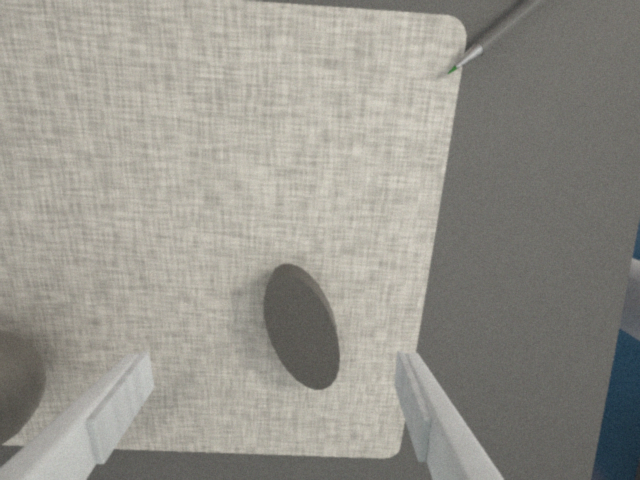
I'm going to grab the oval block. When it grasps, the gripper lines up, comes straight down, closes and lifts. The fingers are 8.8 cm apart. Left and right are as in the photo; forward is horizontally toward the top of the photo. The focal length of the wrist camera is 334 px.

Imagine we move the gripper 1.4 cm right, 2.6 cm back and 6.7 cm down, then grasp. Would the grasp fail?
No

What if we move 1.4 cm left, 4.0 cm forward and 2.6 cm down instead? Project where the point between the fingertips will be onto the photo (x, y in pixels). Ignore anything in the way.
[243, 241]

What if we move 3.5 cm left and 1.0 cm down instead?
[188, 352]

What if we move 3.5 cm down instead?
[283, 318]

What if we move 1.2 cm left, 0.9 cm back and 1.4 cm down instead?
[250, 364]

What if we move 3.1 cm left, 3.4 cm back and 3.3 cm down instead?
[220, 384]

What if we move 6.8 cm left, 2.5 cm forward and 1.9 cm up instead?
[21, 340]
